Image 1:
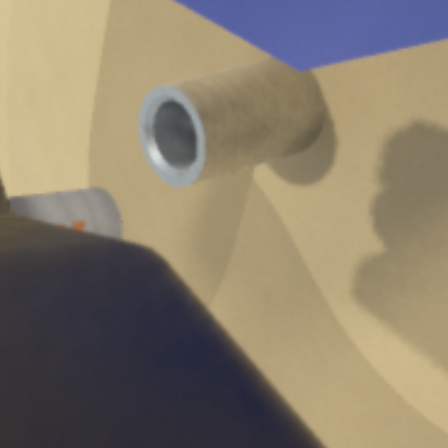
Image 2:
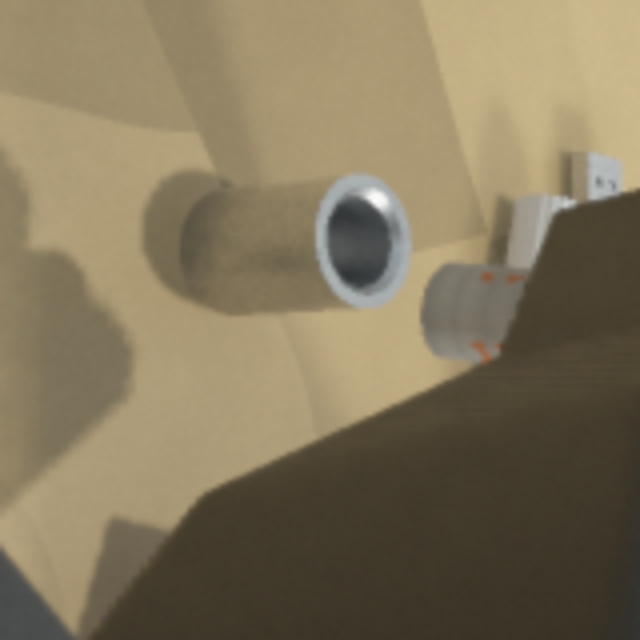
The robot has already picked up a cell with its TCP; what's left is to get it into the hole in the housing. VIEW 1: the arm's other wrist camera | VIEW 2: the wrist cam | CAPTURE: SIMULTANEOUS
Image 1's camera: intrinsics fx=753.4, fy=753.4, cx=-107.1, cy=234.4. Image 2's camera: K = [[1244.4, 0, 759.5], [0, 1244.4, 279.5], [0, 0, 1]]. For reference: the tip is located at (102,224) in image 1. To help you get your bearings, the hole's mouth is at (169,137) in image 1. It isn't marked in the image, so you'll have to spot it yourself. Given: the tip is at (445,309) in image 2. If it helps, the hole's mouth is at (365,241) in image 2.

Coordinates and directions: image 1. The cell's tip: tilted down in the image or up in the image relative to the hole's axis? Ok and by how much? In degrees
8.4° down
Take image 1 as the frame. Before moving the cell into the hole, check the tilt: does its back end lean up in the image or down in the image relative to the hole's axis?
Up
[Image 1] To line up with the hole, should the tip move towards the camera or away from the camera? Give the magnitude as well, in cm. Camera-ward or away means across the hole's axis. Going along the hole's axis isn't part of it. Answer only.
1.48 cm away
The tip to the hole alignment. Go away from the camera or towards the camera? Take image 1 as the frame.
Away
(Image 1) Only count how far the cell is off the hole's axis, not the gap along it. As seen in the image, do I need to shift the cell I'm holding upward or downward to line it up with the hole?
upward
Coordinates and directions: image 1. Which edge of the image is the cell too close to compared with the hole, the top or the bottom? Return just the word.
bottom
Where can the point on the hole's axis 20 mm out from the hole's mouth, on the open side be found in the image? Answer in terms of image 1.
(63,166)
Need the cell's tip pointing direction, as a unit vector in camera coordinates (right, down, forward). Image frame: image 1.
[0.95, -0.11, 0.30]
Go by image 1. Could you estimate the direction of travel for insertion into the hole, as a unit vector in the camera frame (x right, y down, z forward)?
[0.94, -0.26, 0.23]
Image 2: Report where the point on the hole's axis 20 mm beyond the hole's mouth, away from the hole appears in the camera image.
(493,230)
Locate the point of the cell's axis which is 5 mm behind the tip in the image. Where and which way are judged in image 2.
(485,313)
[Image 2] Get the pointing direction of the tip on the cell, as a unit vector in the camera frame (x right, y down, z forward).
[-0.94, -0.08, 0.32]
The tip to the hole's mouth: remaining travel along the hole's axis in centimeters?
2.44 cm
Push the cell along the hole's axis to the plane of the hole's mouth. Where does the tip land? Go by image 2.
(278,318)
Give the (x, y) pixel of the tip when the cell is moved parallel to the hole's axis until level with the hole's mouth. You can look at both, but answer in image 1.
(246,181)
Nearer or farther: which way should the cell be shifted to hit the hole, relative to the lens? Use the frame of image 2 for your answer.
Farther
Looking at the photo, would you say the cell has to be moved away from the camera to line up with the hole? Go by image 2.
Yes
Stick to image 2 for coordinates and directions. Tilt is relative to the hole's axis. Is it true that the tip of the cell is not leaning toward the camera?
No
